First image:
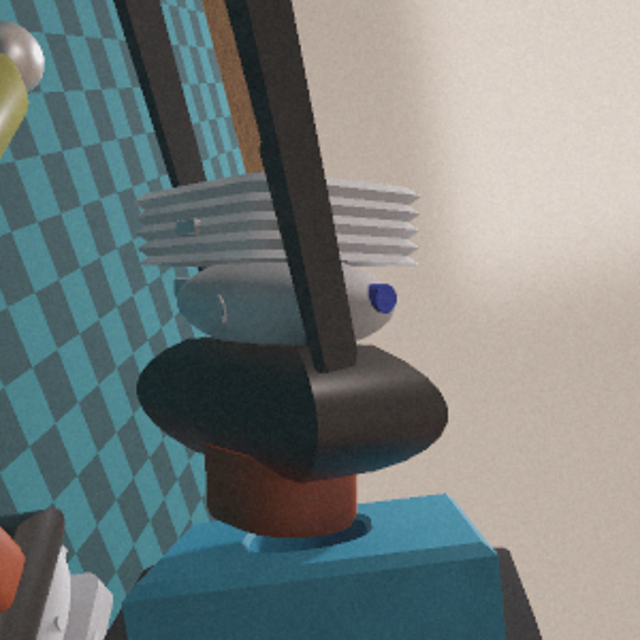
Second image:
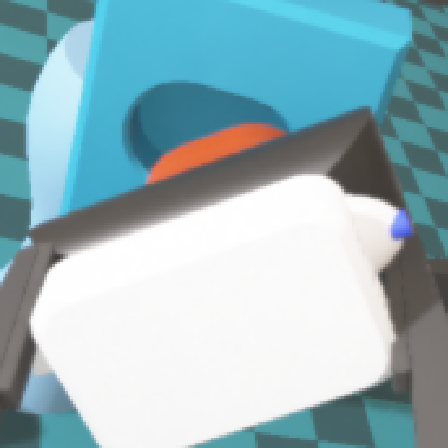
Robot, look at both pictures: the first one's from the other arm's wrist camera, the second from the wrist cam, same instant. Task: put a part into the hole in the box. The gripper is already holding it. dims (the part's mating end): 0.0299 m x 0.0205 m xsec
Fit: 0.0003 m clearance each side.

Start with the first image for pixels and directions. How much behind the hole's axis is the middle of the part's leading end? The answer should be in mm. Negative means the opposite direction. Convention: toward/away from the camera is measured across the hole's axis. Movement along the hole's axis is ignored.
-4.4
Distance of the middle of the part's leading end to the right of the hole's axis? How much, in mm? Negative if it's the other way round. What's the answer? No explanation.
-4.3
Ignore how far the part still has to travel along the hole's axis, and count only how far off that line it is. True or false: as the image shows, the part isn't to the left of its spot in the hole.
False
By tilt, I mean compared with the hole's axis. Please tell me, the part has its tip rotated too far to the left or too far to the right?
Too far to the left.
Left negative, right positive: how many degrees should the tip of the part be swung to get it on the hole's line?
6°
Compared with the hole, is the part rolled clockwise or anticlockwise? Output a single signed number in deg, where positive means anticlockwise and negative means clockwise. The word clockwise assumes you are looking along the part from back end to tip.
36
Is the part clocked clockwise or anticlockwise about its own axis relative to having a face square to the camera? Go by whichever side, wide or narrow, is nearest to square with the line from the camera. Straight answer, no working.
Anticlockwise
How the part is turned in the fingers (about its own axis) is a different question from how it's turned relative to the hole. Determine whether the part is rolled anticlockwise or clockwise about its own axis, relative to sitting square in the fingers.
Anticlockwise
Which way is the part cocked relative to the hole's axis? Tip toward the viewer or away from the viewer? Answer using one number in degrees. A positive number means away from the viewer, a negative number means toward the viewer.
5
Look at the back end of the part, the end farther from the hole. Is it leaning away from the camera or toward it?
Toward it
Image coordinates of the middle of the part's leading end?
(281,516)
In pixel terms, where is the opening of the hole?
(307,530)
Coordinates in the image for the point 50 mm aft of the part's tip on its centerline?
(271,209)
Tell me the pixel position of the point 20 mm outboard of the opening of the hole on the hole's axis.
(292,419)
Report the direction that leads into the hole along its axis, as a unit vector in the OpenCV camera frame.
[0.11, 0.97, 0.20]
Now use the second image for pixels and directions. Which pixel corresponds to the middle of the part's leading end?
(229,183)
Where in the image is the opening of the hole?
(211,147)
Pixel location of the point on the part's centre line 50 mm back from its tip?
(219,336)
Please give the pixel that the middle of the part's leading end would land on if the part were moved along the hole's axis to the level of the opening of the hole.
(232,172)
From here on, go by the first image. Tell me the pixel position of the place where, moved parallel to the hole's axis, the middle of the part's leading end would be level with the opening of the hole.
(284,538)
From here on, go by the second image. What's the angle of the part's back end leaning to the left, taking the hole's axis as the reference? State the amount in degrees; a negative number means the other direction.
-4
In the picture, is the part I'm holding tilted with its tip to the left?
Yes
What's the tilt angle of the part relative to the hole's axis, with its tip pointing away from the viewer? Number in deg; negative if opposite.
7
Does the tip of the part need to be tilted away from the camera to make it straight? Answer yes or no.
no
